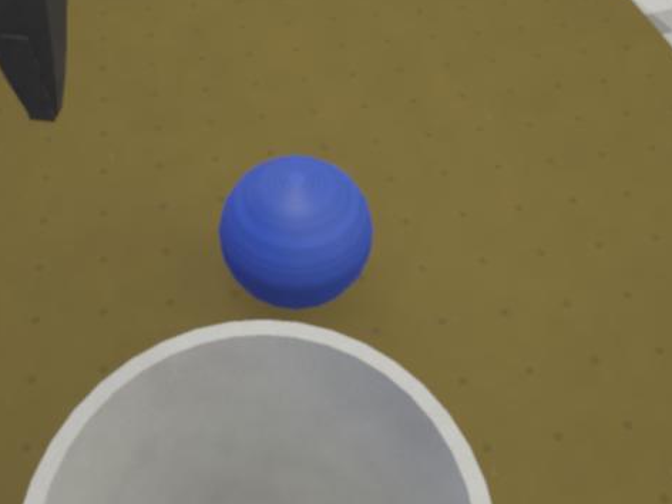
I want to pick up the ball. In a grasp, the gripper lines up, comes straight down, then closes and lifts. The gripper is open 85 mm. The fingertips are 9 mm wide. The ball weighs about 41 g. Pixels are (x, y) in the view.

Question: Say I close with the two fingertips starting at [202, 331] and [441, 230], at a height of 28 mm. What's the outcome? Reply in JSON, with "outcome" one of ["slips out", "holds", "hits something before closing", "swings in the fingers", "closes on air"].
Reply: {"outcome": "slips out"}
